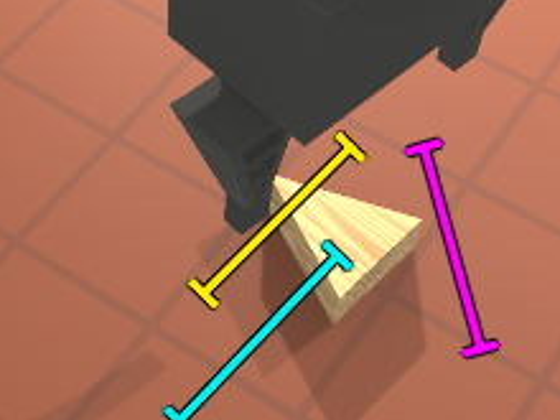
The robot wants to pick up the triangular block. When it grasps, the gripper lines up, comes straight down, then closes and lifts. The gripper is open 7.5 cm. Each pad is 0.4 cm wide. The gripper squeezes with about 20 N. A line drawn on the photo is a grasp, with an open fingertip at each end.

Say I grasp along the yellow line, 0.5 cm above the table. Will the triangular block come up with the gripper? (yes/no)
yes
